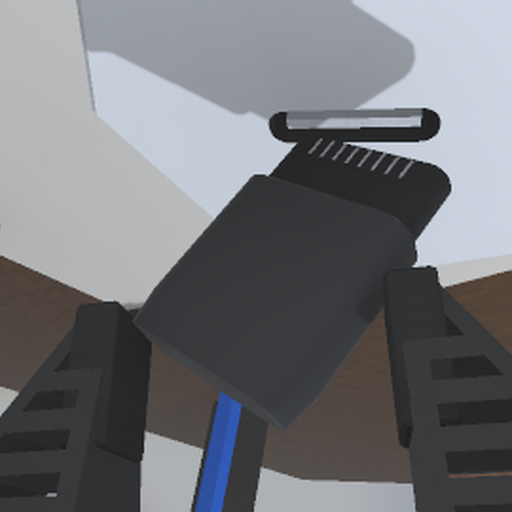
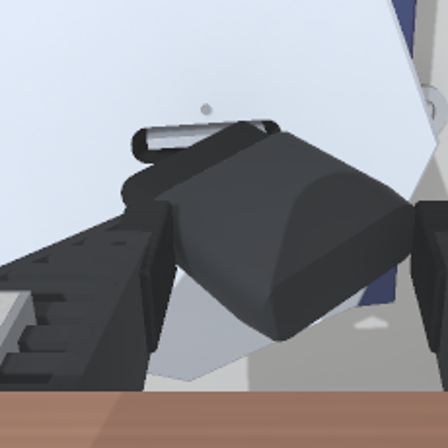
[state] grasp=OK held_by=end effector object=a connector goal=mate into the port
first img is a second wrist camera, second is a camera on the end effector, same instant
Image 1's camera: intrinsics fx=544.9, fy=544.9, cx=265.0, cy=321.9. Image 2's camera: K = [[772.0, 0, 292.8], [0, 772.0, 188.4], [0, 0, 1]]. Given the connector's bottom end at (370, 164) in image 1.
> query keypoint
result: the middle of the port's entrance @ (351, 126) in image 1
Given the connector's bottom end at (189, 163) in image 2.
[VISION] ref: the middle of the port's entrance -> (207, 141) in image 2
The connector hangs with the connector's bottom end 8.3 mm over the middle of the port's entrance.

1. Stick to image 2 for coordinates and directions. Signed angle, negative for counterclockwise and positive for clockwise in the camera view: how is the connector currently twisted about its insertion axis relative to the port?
-11°

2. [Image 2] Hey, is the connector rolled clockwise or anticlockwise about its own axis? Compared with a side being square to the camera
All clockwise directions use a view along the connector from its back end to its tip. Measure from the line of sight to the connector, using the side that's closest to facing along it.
Clockwise

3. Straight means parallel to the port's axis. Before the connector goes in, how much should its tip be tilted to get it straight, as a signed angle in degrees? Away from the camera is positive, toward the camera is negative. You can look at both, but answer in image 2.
+5°

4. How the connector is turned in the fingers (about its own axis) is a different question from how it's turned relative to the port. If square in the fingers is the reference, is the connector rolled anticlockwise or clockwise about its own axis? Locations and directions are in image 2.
Anticlockwise
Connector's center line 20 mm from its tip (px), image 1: (297, 255)
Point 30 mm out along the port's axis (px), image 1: (329, 283)
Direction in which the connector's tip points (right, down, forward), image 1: [0.60, -0.76, 0.25]
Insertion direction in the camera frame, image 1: [0.17, -0.91, 0.39]
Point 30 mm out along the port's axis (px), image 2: (224, 216)
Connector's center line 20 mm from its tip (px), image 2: (254, 207)
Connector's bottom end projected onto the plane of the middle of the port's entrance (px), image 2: (186, 145)
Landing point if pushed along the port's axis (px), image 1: (375, 124)
